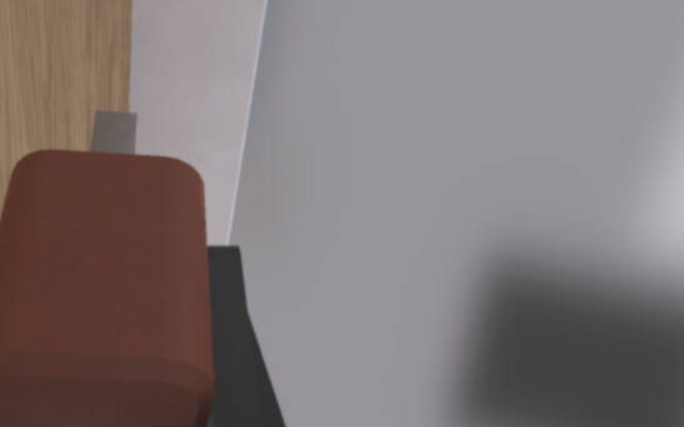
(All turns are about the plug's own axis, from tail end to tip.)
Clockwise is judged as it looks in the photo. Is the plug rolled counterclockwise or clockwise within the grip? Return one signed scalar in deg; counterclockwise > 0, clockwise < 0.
-4
